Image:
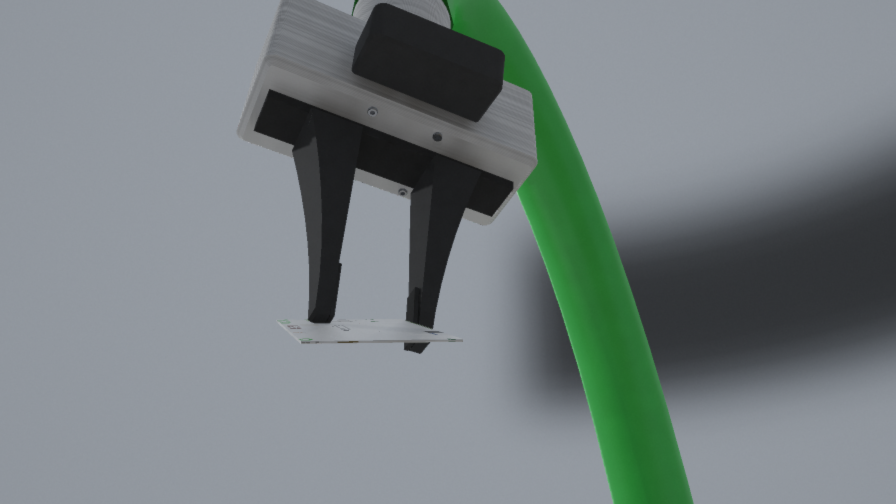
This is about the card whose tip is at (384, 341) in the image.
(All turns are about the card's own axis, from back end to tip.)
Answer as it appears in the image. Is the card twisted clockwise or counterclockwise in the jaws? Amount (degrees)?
counterclockwise, 17 deg

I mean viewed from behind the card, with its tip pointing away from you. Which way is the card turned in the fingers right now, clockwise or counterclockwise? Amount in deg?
clockwise, 17 deg

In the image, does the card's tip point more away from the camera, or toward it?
toward
